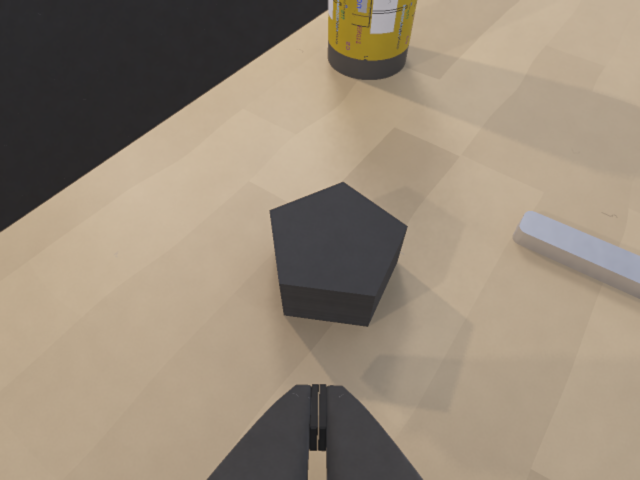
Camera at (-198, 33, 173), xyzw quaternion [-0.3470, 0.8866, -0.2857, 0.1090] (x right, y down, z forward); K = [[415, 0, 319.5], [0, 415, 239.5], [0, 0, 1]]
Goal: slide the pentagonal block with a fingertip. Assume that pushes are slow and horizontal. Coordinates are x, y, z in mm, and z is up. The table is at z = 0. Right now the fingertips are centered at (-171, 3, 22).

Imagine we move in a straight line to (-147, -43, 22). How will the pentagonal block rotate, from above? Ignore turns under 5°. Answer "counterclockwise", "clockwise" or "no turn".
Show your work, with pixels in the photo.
The push goes from (319, 393) to (350, 272).
In the photo, it goes mostly up.
The center of mass is at (333, 254). Projected to the push's height, it's at (334, 245).
The push's line passes right of the center of mass.
Pushing up, right of the center of mass, turns it counterclockwise.
Answer: counterclockwise
